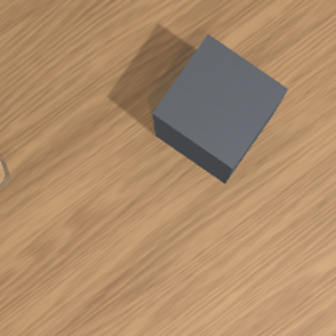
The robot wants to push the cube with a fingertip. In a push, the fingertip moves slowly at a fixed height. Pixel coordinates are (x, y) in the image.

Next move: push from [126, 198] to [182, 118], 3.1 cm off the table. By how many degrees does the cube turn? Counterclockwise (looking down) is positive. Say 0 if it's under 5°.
-19
